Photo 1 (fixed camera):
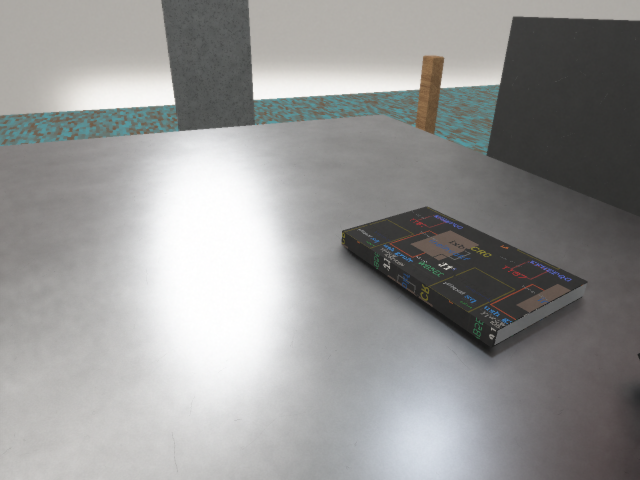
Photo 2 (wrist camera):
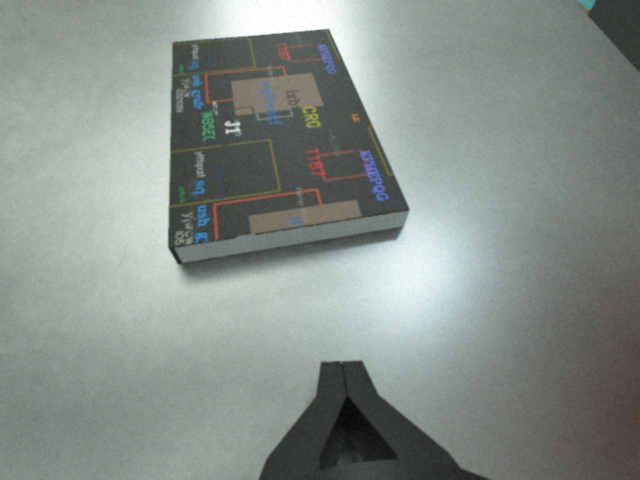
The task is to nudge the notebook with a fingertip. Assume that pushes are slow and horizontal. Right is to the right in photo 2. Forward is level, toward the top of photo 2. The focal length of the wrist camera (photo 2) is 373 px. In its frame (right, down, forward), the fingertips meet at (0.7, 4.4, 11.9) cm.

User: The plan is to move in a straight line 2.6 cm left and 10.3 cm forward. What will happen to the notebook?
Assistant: It slides along with almost no turn.

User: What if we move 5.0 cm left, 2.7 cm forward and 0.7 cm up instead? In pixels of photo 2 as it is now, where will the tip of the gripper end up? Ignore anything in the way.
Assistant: (193, 292)
